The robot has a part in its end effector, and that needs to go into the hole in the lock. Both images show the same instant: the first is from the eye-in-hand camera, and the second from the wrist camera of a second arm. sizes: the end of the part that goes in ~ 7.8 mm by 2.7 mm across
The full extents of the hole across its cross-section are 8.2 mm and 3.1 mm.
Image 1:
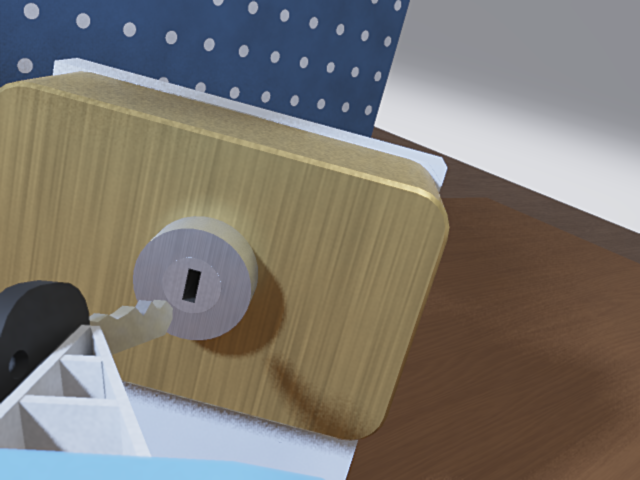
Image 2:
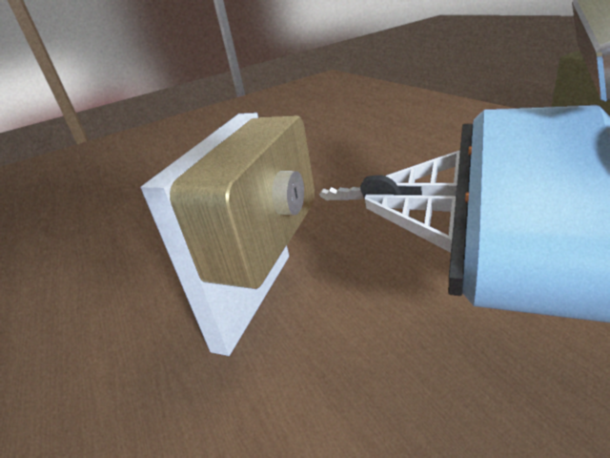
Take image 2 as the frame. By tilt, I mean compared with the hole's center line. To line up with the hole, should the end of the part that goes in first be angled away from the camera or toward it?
toward

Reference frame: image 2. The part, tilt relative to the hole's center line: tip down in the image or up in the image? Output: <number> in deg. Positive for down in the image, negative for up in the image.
3

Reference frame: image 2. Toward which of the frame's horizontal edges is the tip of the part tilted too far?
Toward the bottom edge

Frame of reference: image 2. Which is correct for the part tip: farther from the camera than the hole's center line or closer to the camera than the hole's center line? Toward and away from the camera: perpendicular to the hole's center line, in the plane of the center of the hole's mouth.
Closer

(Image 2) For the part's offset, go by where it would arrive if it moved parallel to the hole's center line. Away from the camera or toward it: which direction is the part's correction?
Away from the camera.

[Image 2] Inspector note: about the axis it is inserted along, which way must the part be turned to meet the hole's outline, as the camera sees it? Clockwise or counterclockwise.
clockwise
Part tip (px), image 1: (166, 313)
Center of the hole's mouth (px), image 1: (191, 285)
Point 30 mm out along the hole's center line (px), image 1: (151, 344)
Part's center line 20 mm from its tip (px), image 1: (114, 329)
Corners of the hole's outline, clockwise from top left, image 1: (188, 268), (201, 271), (194, 303), (181, 299)
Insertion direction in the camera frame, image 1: [0.07, -0.30, 0.95]
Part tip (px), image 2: (320, 194)
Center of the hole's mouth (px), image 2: (295, 193)
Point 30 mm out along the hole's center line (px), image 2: (341, 194)
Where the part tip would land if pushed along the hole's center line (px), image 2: (295, 193)
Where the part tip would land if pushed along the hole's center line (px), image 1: (188, 282)

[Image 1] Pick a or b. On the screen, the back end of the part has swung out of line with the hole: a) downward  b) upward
b

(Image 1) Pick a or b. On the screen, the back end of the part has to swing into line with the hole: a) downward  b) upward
a
